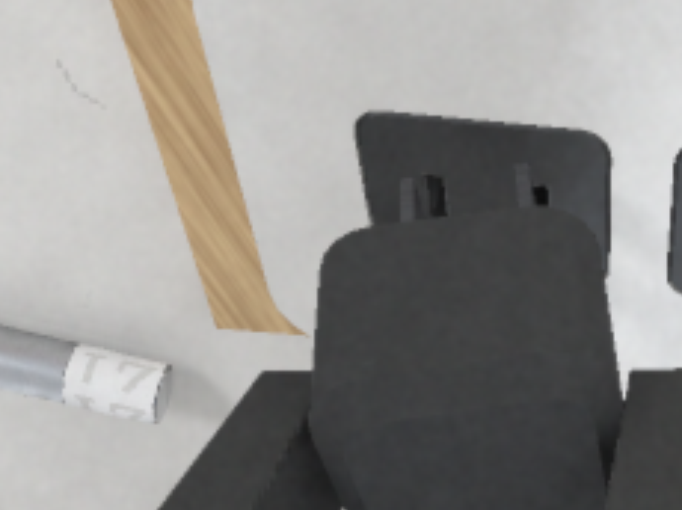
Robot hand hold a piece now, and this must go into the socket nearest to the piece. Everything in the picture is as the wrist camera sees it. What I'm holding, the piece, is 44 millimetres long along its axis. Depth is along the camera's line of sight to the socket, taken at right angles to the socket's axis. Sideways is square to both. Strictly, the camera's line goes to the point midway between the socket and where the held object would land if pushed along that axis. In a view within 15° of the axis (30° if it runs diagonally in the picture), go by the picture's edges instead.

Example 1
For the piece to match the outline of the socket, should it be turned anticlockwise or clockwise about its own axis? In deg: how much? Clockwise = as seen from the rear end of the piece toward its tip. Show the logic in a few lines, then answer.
Across its tip, its midline runs from [406, 200] to [532, 184]
Matched to the socket, that would run from [405, 193] to [533, 190]
So it's rolled about 7° anticlockwise
=> 7° clockwise

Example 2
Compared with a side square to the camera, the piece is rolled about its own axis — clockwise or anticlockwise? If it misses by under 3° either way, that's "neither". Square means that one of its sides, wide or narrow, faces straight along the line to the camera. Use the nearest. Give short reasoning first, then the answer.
Across its tip, its midline runs from [406, 200] to [532, 184]
Square to the camera, that would run from [405, 191] to [533, 192]
So it's rolled about 9° anticlockwise
=> Anticlockwise

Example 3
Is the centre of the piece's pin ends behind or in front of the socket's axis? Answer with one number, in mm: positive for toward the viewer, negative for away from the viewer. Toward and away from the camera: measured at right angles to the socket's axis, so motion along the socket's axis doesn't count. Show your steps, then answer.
Tip at [469, 192], socket at [488, 205]
Gap along the axis ≈ 9.2 mm
Pushed straight in, it lands at [482, 144]
Its miss has a component of 56.7 px toward the viewer
Scale that way ≈ 6.64 px/mm
Offset = 56.7 / 6.64 = 8.5 mm
=> +8.5

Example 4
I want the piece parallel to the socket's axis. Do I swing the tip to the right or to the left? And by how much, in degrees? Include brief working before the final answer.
Tip at [469, 192]
30 mm back along its center line: [479, 379]
If it were straight, that would be at [419, 380]
The difference has a component of 57.4 px to the right
At about 10.55 px/mm, that's 57.4 / 10.55 = 5.4 mm
Its rear end leans asin(5.4 / 30) = 10° that way, so its tip points to the left
=> 10° right
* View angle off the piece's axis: 37°
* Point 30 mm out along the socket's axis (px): [445, 377]
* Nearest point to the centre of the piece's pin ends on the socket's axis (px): [476, 253]
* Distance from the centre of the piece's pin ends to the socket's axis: 8.9 mm
